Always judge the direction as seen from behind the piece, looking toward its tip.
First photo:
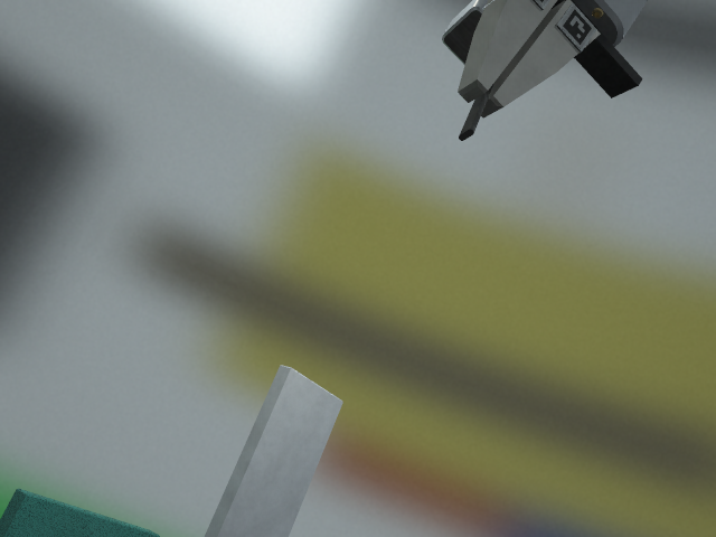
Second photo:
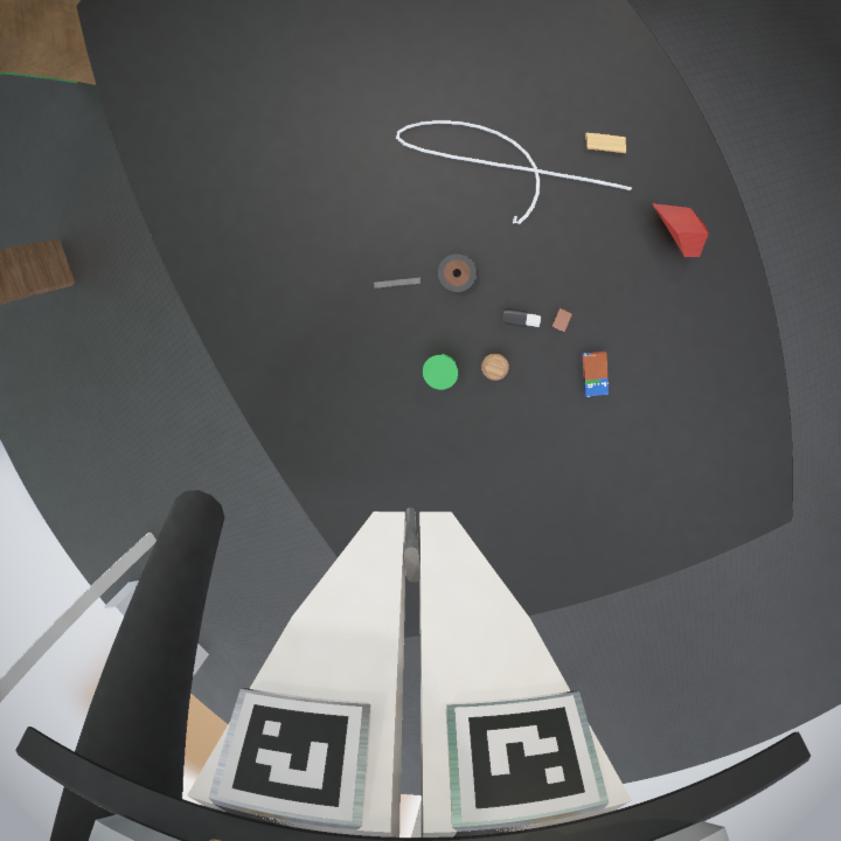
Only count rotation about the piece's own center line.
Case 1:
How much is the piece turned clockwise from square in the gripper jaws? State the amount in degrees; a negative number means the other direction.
-6
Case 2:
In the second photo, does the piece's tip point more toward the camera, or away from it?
away
